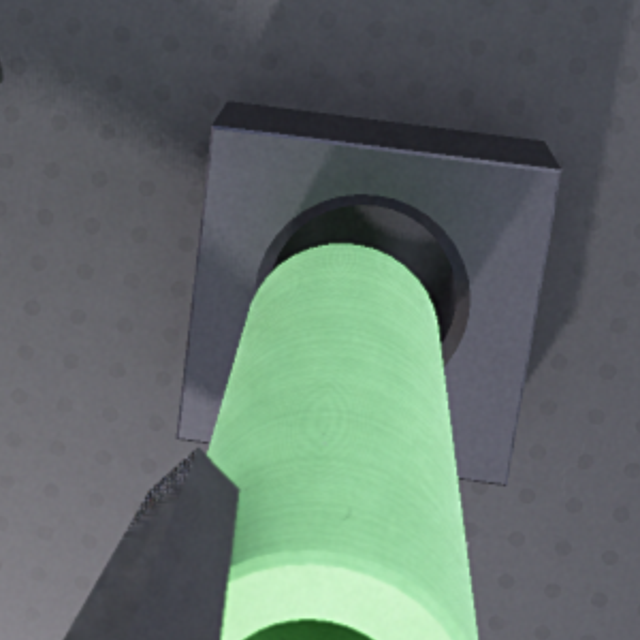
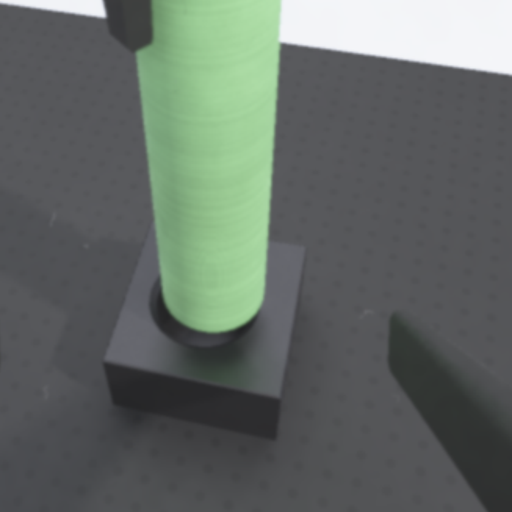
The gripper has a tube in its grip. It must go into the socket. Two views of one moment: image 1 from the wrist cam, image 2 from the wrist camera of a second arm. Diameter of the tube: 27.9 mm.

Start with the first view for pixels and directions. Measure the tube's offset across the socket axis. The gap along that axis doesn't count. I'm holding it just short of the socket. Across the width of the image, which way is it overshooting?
To the left.
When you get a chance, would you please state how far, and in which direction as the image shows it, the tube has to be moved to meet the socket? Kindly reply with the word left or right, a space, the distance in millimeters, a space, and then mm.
right 3 mm
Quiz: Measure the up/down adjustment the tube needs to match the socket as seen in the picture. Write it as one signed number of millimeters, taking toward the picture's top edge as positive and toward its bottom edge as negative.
+3 mm
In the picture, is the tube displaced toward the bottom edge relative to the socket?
Yes
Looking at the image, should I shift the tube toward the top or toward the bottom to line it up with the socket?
Shift it toward the top of the image.
